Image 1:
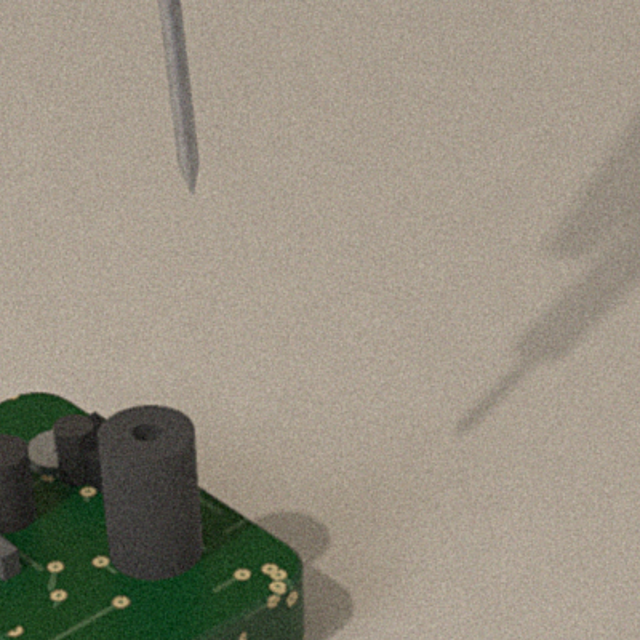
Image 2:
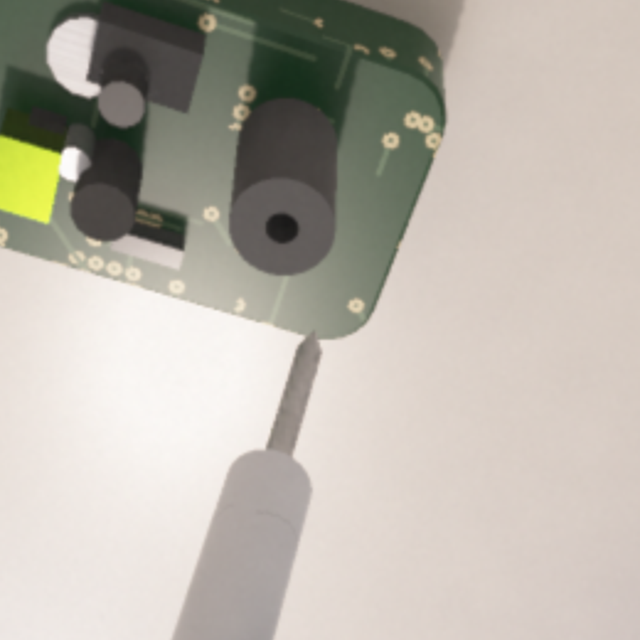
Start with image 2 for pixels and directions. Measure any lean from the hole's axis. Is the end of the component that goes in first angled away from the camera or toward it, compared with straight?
away
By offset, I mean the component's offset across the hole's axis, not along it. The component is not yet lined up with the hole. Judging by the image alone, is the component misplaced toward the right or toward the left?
Toward the right
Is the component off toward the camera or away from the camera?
toward the camera
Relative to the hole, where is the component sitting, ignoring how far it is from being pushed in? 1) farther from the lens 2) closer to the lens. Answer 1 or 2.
2
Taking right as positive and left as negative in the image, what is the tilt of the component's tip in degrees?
7.4°
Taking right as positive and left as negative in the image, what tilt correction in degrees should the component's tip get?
-7.4°
